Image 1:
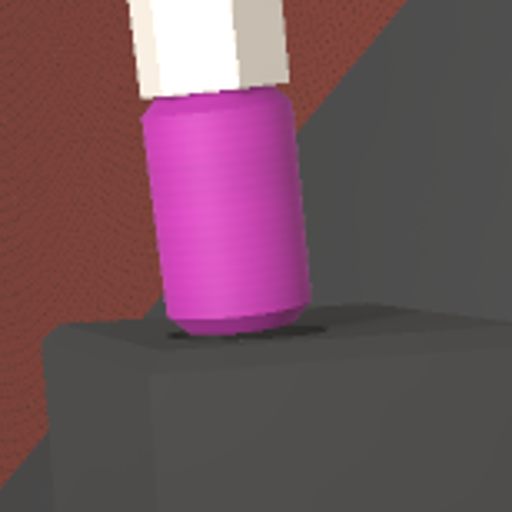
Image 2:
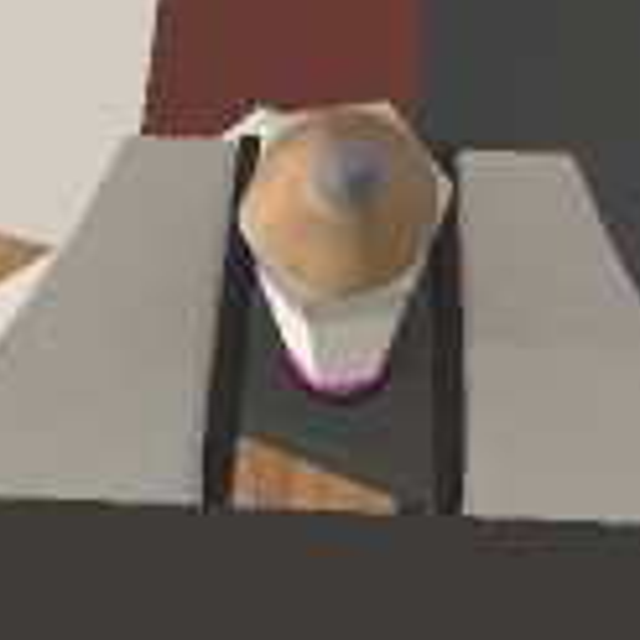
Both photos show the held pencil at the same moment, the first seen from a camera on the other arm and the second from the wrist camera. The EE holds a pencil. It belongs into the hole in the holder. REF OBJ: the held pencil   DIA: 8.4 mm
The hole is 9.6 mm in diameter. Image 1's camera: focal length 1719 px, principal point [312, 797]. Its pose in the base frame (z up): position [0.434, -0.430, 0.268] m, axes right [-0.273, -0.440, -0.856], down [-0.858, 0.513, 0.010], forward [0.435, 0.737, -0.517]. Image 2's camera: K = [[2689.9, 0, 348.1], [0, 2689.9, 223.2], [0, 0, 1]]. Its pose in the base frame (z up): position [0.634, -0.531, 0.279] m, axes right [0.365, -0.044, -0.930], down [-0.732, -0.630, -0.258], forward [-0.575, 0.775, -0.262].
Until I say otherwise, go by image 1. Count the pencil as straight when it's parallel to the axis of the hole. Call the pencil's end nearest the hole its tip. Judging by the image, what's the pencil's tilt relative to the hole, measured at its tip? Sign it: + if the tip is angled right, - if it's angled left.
4°
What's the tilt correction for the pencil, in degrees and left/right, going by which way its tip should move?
4° left
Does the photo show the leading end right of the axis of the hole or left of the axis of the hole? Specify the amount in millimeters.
0 mm
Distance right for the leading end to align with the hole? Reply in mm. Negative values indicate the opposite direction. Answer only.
0
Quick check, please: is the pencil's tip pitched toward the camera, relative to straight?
No
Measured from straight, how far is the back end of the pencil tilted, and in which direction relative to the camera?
3°, toward the camera
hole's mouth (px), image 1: [247, 332]
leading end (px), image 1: [241, 324]
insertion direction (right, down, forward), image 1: [0.04, 0.94, 0.34]
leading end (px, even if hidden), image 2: [339, 342]
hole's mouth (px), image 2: [341, 346]
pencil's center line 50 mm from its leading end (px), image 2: [341, 304]
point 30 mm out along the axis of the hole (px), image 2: [379, 327]
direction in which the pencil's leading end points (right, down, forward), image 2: [-0.01, 0.09, 1.00]
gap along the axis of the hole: 0 mm
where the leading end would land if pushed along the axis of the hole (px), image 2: [339, 342]
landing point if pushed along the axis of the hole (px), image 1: [241, 332]
